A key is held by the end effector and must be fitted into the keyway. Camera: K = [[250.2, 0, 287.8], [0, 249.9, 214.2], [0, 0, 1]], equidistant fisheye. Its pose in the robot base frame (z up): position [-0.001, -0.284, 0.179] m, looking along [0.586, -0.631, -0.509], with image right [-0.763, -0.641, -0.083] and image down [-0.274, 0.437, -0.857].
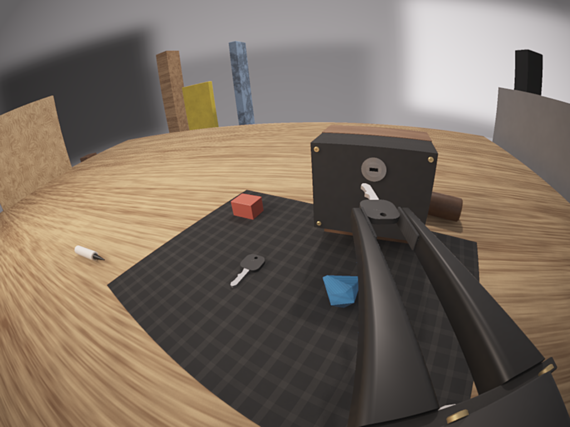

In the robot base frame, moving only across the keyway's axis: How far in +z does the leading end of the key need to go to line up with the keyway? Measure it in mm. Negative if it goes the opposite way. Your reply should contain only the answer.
2.0

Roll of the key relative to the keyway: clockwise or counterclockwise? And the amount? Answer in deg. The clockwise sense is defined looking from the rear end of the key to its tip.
Unclear from this view: somewhere between 29.0° clockwise and 1.0° counterclockwise. A closer look or another angle would help.

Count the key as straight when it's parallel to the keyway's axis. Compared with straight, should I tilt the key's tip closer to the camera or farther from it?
Closer to the camera.

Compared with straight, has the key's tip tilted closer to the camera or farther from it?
Farther from the camera.

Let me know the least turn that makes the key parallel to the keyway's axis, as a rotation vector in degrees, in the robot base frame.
[1, 0, -22]

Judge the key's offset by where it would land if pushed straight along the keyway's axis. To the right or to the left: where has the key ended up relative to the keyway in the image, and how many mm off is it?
To the left, 4.4 mm

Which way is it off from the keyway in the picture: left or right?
Left

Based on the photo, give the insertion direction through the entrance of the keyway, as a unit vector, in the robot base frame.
[0.31, -0.95, 0.00]

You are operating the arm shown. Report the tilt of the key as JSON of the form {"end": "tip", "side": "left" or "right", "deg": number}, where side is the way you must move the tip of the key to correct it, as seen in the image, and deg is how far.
{"end": "tip", "side": "right", "deg": 21.7}

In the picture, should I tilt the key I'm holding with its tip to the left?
No

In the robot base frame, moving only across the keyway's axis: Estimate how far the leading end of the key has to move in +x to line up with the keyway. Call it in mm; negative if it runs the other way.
-4.6
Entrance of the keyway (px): (373, 169)
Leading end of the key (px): (363, 185)
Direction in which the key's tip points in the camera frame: [0.00, -0.53, 0.85]
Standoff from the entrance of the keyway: 27.9 mm
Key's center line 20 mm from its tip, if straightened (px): (360, 197)
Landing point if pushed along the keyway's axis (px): (367, 171)
